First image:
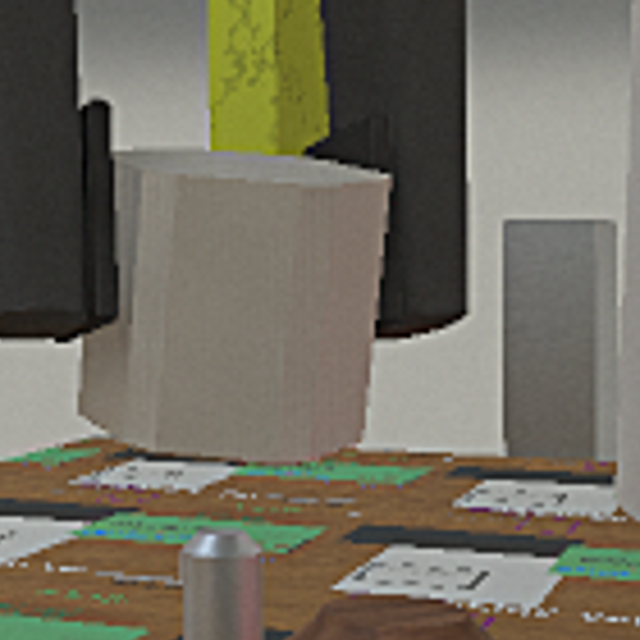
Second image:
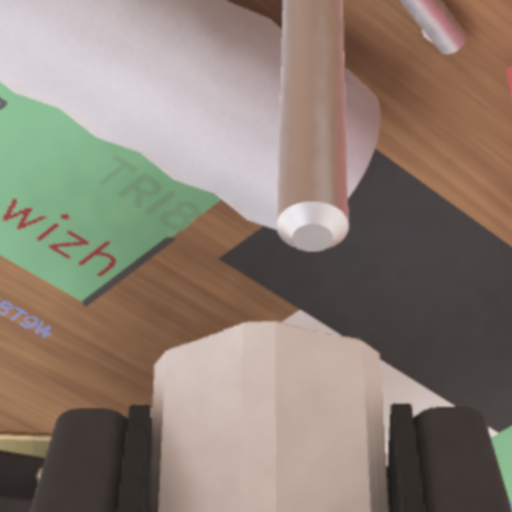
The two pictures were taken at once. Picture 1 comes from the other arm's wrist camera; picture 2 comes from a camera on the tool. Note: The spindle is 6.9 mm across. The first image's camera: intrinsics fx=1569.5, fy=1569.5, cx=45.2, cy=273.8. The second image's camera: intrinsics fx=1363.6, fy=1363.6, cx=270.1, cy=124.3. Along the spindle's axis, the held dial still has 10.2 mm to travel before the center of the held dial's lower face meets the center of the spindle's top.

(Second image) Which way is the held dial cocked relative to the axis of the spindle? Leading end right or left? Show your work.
Leading end at (270, 377)
10 mm back along its center line: (271, 477)
If it were straight, that would be at (268, 468)
The difference has a component of 3.0 px right
At about 11.11 px/mm, that's 3.0 / 11.11 = 0.3 mm
Its tail end leans asin(0.3 / 10) = 2° that way, so its leading end points left
=> left

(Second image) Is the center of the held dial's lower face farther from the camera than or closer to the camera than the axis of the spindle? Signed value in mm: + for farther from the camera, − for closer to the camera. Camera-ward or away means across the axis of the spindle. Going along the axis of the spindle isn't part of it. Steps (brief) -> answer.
The second image: leading end at (270, 377), spindle at (312, 237)
The first image: leading end at (219, 424), spindle at (221, 531)
Let g be the gap along the axis, d the offset away from the second image's camera, and s the offset to the right in the second image
s ≈ -3.8 mm
In the second image it looks 13.2 mm out along the axis: 0.74 g + 0.68 d + 0.01 s = 13.2
In the first image it looks 8.4 mm out along the axis: 0.98 g - 0.16 d + 0.07 s = 8.4
Solving: g = 10.2 mm, d = 8.4 mm
=> +8.4

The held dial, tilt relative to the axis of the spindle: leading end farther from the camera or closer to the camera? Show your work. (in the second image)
If it were straight, the held dial would be seen about 53° from end-on
It's seen about 63° from end-on
Its tail end leans 63 - 53 = 10° farther from the camera, so its leading end points closer to the camera
=> closer

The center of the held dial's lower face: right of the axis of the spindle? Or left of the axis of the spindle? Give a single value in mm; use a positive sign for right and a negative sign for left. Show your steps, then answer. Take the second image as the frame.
Leading end at (270, 377), spindle at (312, 237)
Gap along the axis ≈ 10.2 mm
Pushed straight on, it lands at (273, 295)
Its miss has a component of 38.2 px left
Scale that way ≈ 10.18 px/mm
Offset = 38.2 / 10.18 = 3.8 mm
=> -3.8
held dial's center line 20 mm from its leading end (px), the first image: (241, 174)
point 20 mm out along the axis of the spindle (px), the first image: (220, 297)
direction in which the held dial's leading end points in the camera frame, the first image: [-0.07, 0.98, 0.18]
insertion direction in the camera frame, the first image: [0.01, 1.00, 0.02]
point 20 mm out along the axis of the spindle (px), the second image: (312, 411)
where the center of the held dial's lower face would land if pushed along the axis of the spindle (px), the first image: (220, 552)
